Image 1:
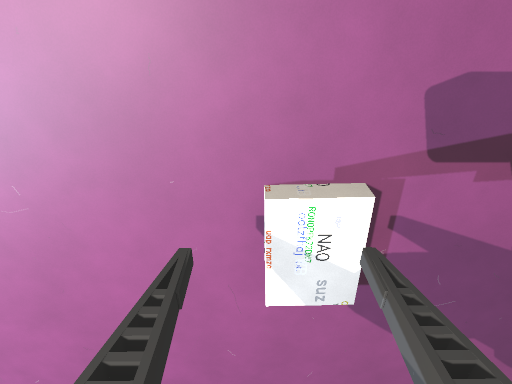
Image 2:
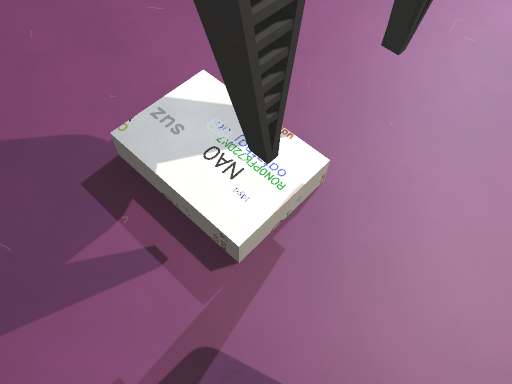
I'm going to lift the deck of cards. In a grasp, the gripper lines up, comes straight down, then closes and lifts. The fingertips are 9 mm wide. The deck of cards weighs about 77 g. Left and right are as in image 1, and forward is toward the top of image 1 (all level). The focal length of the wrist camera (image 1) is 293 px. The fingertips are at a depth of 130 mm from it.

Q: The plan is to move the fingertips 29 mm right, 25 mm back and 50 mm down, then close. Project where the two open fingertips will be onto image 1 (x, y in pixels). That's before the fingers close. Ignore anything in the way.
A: (256, 233) and (373, 232)

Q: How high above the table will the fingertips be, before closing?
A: 10 mm

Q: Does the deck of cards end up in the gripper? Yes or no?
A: Yes
